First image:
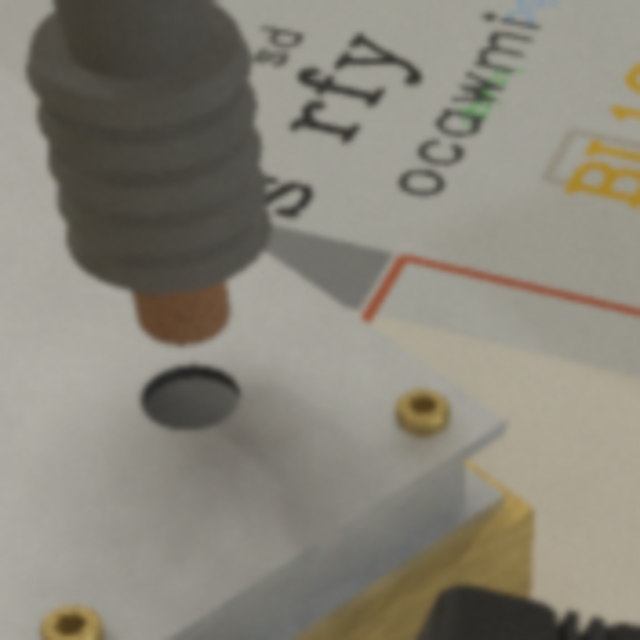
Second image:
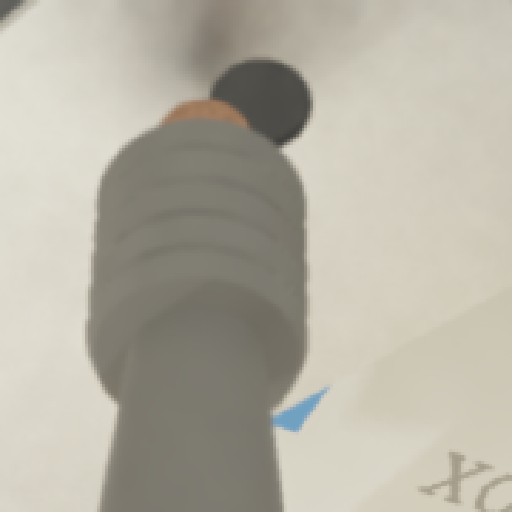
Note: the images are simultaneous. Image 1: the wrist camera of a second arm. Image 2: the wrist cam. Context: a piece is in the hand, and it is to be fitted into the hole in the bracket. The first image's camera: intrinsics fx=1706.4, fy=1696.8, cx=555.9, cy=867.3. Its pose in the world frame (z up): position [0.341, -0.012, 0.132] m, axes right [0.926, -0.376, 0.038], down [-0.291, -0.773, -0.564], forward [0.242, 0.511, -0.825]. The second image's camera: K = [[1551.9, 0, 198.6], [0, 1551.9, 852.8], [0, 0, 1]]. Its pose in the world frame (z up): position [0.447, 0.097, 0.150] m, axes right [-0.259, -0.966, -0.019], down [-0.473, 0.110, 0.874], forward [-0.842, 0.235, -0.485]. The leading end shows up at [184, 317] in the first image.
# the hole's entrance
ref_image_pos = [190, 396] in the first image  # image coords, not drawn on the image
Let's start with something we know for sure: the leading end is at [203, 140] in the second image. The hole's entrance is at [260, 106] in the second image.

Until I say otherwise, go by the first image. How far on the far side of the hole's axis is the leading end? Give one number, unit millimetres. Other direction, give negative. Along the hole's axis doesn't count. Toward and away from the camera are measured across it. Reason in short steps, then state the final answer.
The first image: leading end at [184, 317], hole at [190, 396]
The second image: leading end at [203, 140], hole at [260, 106]
Let g be the gap along the axis, d the offset away from the first image's camera, and s the offset to the right in the first image
s ≈ 0.7 mm
In the first image it looks 7.1 mm out along the axis: 0.77 g + 0.64 d = 7.1
In the second image it looks -5.0 mm across the axis (right is positive): -1.0 d - 0.07 s = -5.0
Solving: g = 5.1 mm, d = 5.0 mm
Final answer: 5.0
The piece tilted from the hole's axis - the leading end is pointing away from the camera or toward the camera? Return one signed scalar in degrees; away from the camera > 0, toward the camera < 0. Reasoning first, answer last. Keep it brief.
If it were straight, the piece would be seen about 53° from end-on
It's seen about 53° from end-on
Its rear end leans 53 - 53 = 0°
Final answer: 0
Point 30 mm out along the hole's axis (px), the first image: [137, 97]
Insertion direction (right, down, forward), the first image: [-0.04, 0.56, 0.83]
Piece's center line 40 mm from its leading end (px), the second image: [192, 487]
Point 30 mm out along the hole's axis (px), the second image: [260, 345]
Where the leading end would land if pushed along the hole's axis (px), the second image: [204, 104]
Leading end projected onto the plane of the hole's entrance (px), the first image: [192, 361]
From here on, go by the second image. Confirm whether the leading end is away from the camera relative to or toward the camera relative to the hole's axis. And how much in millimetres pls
Toward, 0.2 mm
